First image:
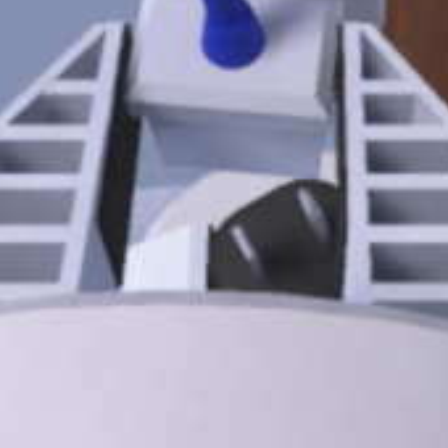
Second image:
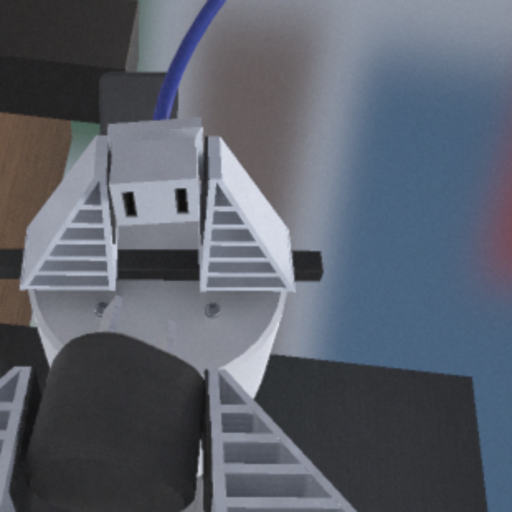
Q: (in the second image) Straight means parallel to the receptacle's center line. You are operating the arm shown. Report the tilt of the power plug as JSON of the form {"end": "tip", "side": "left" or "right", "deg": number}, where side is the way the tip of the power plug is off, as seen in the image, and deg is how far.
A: {"end": "tip", "side": "right", "deg": 6}
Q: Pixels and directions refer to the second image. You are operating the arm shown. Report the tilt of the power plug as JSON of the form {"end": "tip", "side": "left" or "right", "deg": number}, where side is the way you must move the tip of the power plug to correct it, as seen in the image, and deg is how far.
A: {"end": "tip", "side": "left", "deg": 6}
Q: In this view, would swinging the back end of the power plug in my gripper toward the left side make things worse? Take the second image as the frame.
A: Yes
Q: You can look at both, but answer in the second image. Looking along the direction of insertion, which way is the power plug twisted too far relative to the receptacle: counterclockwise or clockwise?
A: clockwise
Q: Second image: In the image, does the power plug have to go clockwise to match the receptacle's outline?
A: No.
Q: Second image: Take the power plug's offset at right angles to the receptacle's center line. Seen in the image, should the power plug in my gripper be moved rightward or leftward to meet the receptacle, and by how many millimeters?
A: Rightward, 2.3 mm
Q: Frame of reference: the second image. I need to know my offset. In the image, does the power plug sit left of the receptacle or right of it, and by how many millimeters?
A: Left of it, 2.3 mm
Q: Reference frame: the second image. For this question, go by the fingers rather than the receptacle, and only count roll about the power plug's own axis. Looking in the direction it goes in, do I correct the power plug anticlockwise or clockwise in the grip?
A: anticlockwise
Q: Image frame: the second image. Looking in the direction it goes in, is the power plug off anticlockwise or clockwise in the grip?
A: clockwise
